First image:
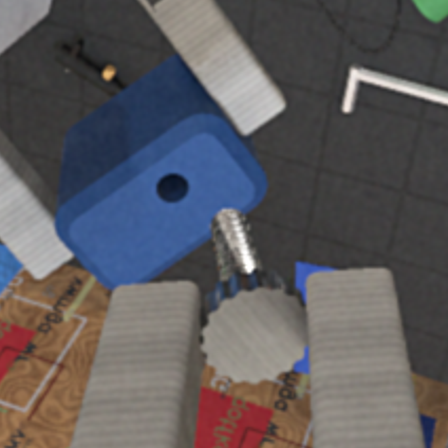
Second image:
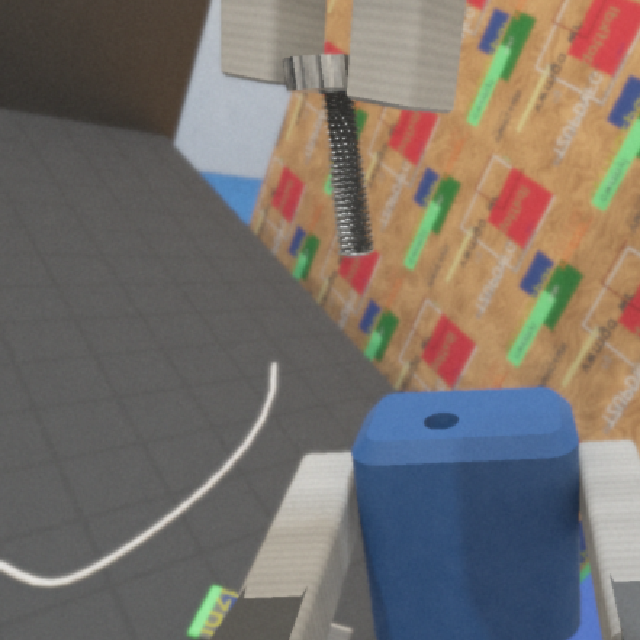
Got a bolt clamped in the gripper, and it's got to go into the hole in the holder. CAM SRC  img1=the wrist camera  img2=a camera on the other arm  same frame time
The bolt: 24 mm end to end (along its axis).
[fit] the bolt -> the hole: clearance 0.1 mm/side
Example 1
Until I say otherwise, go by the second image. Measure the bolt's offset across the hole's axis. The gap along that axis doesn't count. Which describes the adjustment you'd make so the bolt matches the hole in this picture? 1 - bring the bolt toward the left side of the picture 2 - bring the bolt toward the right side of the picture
2
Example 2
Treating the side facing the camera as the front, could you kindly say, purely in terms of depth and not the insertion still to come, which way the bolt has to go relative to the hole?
Toward the back
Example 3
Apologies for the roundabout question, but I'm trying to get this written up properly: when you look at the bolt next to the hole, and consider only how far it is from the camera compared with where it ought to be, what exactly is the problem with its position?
It's too close to the camera
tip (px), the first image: (228, 224)
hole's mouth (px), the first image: (172, 188)
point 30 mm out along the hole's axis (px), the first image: (188, 292)
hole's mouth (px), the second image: (441, 420)
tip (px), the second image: (356, 252)
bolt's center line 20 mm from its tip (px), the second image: (338, 95)
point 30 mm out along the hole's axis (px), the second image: (425, 222)
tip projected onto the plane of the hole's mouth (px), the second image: (377, 433)
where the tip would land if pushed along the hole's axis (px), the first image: (207, 142)
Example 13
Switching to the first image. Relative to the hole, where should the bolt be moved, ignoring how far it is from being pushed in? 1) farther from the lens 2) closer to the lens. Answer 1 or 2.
1
